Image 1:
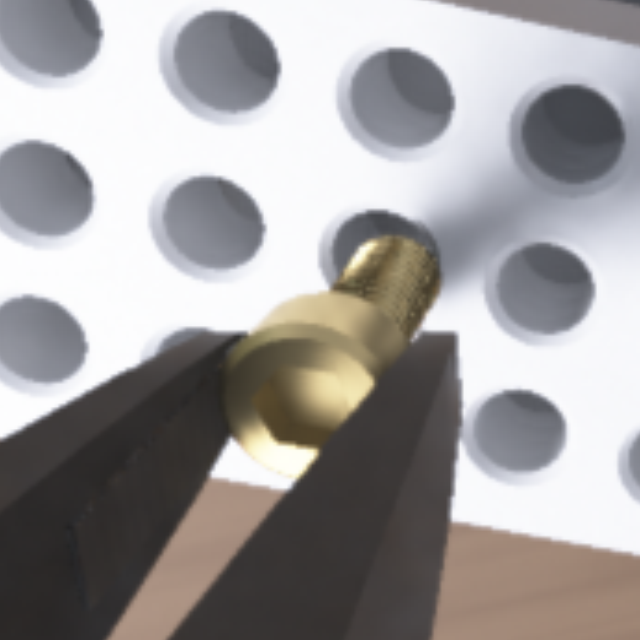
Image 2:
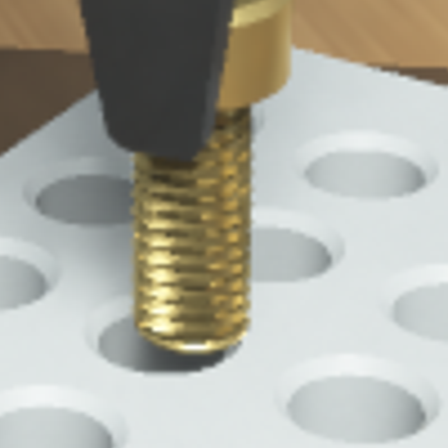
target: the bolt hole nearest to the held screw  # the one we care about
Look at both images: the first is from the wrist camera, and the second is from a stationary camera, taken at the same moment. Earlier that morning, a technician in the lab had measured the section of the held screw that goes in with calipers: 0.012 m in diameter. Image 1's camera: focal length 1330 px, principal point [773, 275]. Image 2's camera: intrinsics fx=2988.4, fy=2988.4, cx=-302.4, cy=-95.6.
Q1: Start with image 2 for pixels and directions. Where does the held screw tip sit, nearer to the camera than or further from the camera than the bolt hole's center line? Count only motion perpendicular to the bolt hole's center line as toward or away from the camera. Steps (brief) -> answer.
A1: Image 2: tip at [190, 324], bolt hole at [162, 332]
Image 1: tip at [398, 276], bolt hole at [379, 260]
Let g be the gap along the axis, d the offset away from image 2's camera, and s the offset to the right in image 2
s ≈ 2.8 mm
In image 2 it looks 0.9 mm out along the axis: 0.86 g + 0.52 d = 0.9
In image 1 it looks 0.3 mm out along the axis: 0.43 g - 0.76 d + 0.48 s = 0.3
Solving: g = 0.2 mm, d = 1.5 mm
Answer: Further

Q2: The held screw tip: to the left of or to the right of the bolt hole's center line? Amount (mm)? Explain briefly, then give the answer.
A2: Tip at [190, 324], bolt hole at [162, 332]
Gap along the axis ≈ 0.1 mm
Pushed straight in, it lands at [190, 325]
Its miss has a component of 28.3 px to the right
Scale that way ≈ 9.99 px/mm
Offset = 28.3 / 9.99 = 2.8 mm
Answer: 2.8 mm right

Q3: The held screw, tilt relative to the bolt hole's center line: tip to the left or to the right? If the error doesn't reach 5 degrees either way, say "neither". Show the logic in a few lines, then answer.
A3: Tip at [190, 324]
10 mm back along its center line: [191, 238]
If it were straight, that would be at [191, 238]
The difference has a component of 0.0 px to the right
At about 10.11 px/mm, that's 0.0 / 10.11 = 0.0 mm
Its rear end leans asin(0.0 / 10) = 0° that way
Answer: neither

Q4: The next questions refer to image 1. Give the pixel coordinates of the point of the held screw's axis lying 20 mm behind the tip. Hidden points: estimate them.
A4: [355, 337]

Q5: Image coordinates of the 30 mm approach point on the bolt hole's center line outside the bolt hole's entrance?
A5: [306, 354]

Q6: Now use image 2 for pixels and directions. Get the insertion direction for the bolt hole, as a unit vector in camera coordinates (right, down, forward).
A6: [0.05, 0.92, 0.39]

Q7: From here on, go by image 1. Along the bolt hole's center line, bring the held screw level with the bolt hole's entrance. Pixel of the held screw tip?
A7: [398, 276]
